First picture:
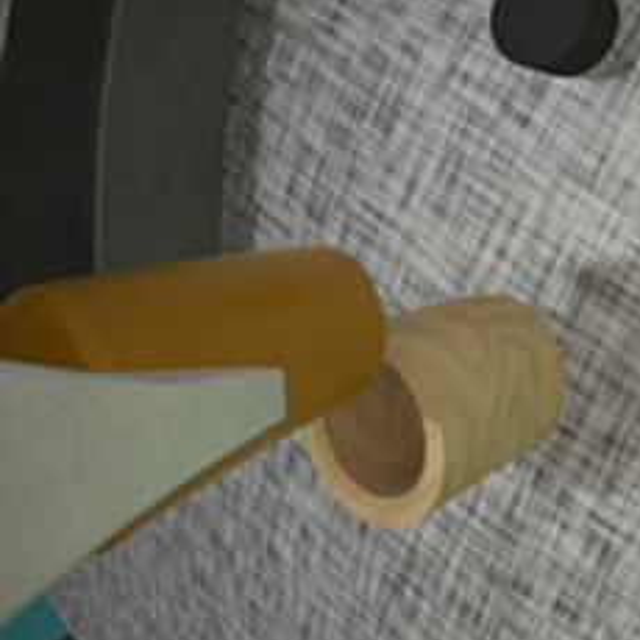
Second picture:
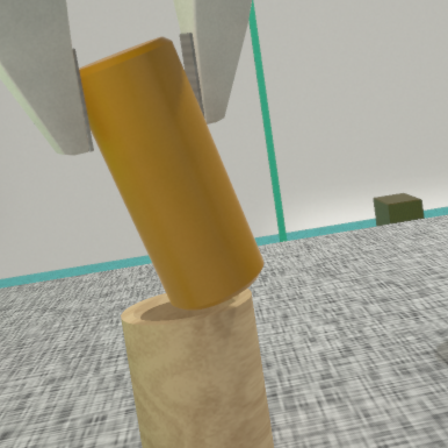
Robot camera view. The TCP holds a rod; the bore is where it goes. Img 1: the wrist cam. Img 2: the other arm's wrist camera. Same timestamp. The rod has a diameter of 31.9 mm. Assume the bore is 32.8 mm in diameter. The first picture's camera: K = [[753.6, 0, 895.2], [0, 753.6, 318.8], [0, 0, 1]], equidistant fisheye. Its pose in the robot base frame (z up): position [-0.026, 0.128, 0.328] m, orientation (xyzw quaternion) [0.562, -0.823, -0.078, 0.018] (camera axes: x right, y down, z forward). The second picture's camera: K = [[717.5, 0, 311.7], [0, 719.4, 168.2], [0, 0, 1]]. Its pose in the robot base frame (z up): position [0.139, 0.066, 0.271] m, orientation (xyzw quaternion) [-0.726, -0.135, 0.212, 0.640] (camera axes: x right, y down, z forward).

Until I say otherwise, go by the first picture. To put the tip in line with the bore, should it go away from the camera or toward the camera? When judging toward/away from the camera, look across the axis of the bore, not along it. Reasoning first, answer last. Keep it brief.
The first picture: tip at [323, 324], bore at [365, 429]
The second picture: tip at [219, 285], bore at [187, 303]
Let g be the gap along the axis, d the offset away from the first picture's camera, and s the offset downward in the first picture
s ≈ -23.3 mm
In the first picture it looks 0.8 mm out along the axis: 0.73 g + 0.68 d + 0.06 s = 0.8
In the second picture it looks 3.7 mm out along the axis: 0.97 g + 0.17 d + 0.18 s = 3.7
Solving: g = 9.3 mm, d = -6.8 mm
Answer: Away
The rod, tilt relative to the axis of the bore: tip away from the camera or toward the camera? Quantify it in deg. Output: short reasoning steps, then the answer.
If it were straight, the rod would be seen about 48° from end-on
It's seen about 31° from end-on
Its back end leans 48 - 31 = 17° toward the camera, so its tip points away from the camera
Answer: Away, 17°
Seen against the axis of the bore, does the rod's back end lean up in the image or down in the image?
Down
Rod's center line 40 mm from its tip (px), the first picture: [209, 364]
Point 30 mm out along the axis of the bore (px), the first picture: [267, 472]
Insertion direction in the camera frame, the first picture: [0.06, -0.15, 0.99]
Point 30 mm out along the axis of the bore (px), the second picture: [174, 218]
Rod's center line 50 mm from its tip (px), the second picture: [156, 142]
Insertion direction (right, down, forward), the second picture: [0.13, 0.99, 0.09]
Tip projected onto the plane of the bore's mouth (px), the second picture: [223, 313]
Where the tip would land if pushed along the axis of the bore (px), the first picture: [353, 317]
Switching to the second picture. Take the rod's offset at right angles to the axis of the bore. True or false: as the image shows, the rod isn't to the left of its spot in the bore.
True
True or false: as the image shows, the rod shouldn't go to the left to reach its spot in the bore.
False
